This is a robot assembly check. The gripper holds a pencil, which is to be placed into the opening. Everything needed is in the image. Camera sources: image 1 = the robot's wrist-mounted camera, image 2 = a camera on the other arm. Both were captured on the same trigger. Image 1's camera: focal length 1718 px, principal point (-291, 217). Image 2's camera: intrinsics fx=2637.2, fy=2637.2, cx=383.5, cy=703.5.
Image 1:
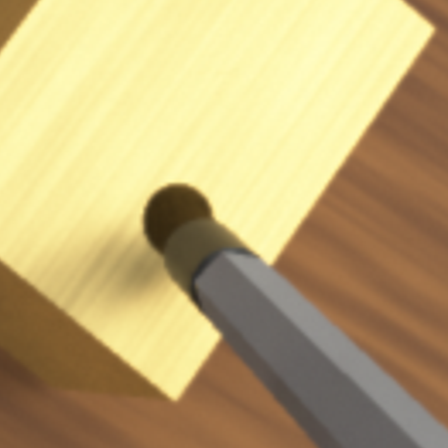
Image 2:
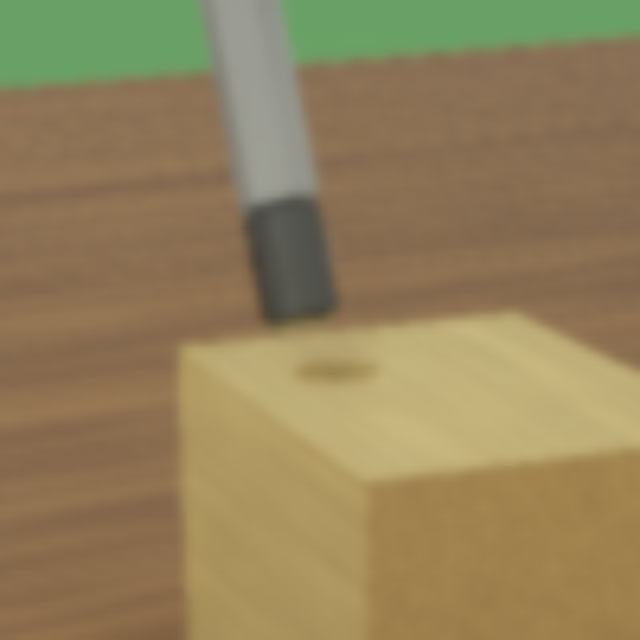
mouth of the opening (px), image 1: (178, 221)
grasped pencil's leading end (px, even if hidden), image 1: (199, 253)
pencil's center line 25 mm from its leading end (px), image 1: (262, 317)
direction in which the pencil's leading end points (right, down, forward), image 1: [0.00, -0.27, 0.96]
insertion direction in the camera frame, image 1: [-0.20, 0.06, 0.98]
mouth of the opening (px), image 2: (335, 371)
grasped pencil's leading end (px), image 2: (303, 325)
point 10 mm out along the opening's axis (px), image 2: (334, 287)
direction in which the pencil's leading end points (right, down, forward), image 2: [0.19, 0.98, 0.03]
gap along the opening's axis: 5.1 mm
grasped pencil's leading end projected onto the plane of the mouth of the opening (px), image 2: (304, 367)
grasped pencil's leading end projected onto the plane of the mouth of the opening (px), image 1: (180, 254)

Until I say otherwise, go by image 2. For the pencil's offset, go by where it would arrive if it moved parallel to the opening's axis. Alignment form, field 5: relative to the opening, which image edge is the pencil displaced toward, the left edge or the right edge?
Left edge

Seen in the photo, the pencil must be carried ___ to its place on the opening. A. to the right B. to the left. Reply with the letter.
A

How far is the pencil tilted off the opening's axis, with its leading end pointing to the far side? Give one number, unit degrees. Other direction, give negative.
-20

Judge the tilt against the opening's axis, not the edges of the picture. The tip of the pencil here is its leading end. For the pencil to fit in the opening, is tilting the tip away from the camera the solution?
Yes

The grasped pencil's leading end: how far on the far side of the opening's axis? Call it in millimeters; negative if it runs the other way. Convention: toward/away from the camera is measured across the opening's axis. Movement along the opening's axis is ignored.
2.1

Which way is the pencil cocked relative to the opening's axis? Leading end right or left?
right
